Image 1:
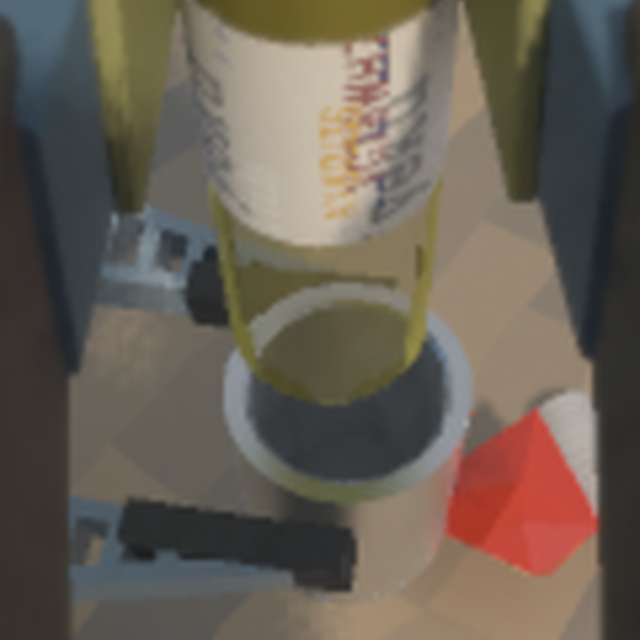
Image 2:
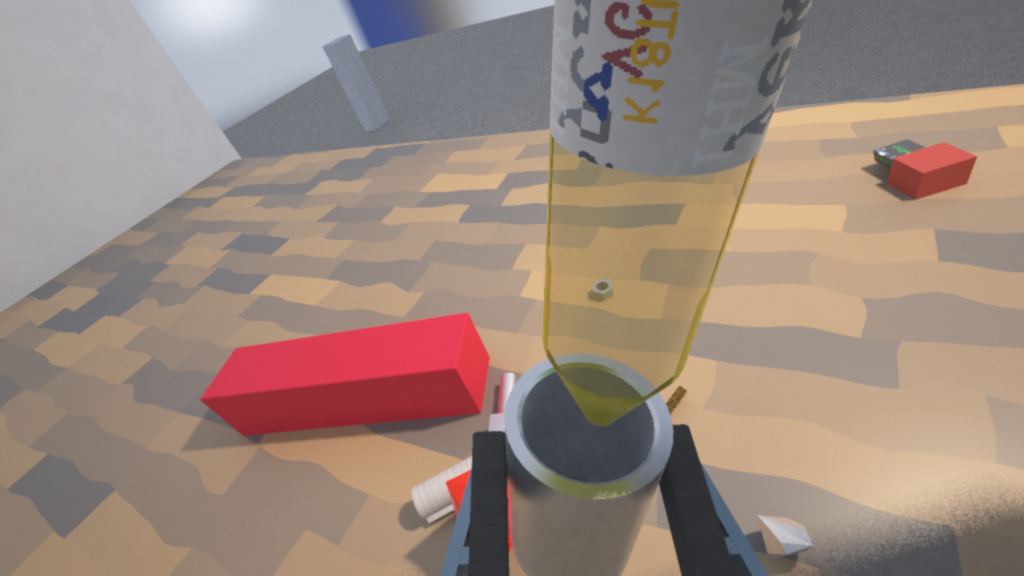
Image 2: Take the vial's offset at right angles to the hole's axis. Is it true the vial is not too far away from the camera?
Yes
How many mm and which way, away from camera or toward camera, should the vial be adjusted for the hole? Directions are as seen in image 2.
1.5 mm away from the camera.
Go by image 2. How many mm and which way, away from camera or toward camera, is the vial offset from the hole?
1.5 mm toward the camera.
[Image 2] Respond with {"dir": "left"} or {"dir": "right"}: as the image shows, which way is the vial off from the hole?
{"dir": "right"}
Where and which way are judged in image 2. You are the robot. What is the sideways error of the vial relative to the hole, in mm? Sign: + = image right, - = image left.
+2.4 mm
